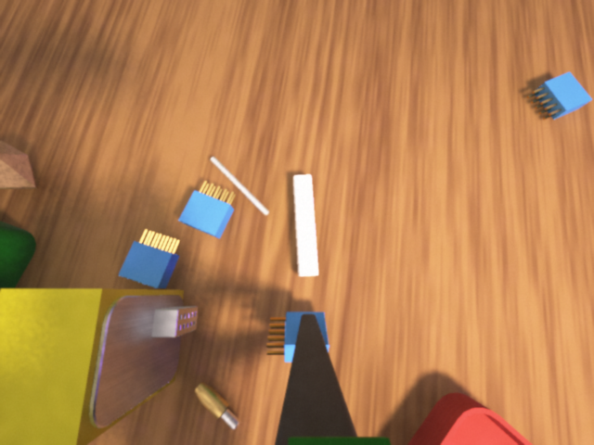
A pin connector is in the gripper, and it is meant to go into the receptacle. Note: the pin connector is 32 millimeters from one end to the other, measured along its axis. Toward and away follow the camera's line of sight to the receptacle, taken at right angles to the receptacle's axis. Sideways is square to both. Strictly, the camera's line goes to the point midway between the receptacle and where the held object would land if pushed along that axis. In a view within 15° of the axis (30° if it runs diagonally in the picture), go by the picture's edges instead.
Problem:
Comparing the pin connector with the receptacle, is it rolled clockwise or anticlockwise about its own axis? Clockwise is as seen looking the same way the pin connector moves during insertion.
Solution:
Anticlockwise
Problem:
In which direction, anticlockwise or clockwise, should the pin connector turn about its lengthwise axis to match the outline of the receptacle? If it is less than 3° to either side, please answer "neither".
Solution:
Clockwise
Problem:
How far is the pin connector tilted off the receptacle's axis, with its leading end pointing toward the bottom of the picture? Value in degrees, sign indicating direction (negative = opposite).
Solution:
0.0
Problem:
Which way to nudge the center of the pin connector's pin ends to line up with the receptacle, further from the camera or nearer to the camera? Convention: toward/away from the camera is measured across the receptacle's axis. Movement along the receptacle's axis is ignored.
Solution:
Nearer
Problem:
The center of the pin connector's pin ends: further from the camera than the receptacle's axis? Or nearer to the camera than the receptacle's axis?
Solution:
Further
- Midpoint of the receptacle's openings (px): (188, 320)
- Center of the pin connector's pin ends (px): (268, 335)
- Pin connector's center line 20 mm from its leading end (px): (304, 335)
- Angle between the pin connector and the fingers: 89.9°
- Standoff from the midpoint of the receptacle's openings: 0.0437 m
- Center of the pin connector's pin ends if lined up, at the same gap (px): (268, 320)
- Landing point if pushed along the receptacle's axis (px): (190, 335)
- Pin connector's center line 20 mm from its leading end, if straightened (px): (304, 335)
